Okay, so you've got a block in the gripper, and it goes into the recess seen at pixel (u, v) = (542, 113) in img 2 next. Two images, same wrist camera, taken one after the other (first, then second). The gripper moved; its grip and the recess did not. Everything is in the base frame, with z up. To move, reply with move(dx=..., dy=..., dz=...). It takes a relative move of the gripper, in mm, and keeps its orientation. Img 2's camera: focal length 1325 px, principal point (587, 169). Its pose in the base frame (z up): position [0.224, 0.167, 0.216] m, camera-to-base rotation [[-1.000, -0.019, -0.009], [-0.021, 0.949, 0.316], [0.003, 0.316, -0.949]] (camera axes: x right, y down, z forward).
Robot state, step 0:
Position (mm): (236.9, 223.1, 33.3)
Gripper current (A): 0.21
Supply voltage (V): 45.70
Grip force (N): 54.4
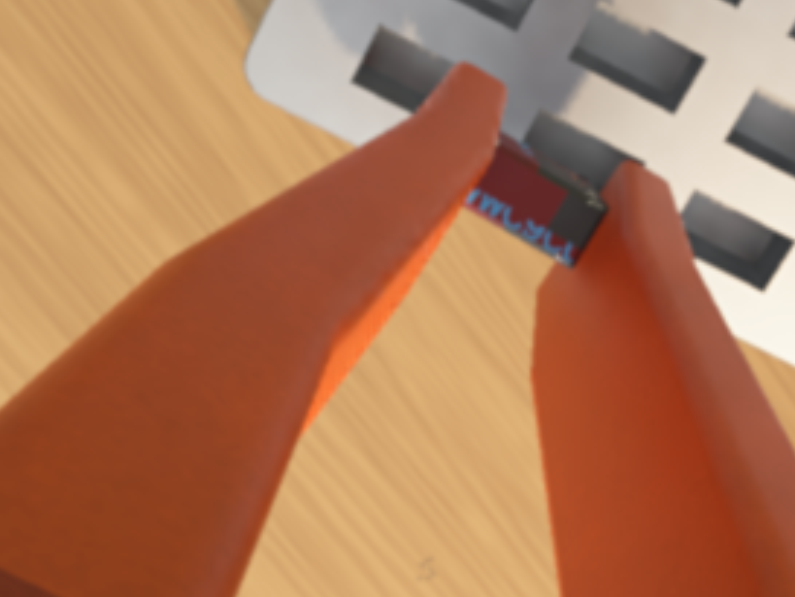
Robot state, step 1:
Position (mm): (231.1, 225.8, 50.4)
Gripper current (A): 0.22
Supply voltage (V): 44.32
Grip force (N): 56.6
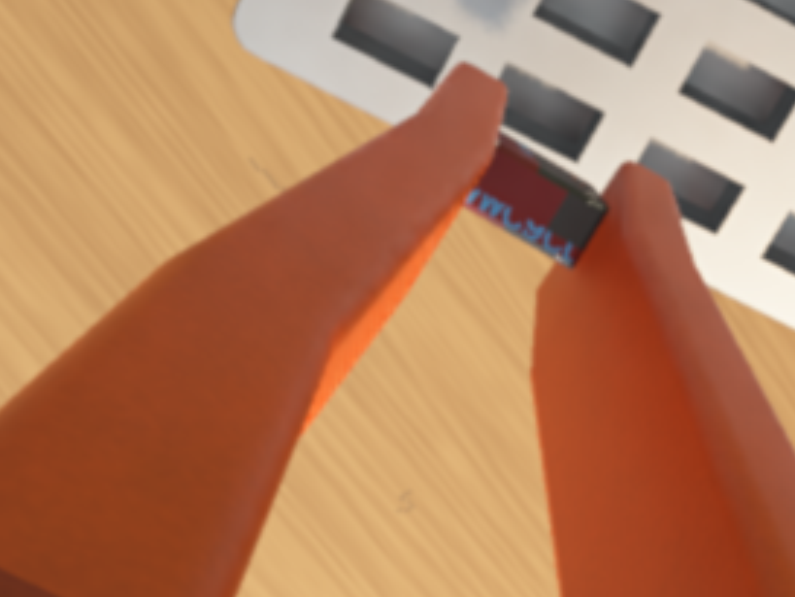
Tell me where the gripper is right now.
(231.1, 225.8, 50.4)
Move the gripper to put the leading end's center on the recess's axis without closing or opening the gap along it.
move(dx=-1.9, dy=-1.6, dz=0.0)
